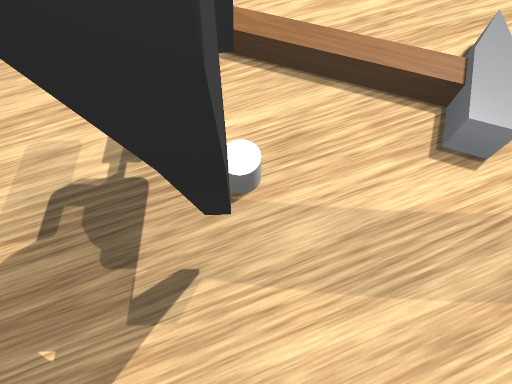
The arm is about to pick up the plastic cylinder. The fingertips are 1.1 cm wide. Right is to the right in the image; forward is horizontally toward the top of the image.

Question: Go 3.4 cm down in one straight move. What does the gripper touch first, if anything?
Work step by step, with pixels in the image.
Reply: Path of the gripper's tip: (221, 120) to (228, 154)
Height above the table: 4.8 cm to 1.5 cm
Nothing is in the way.
Answer: Nothing
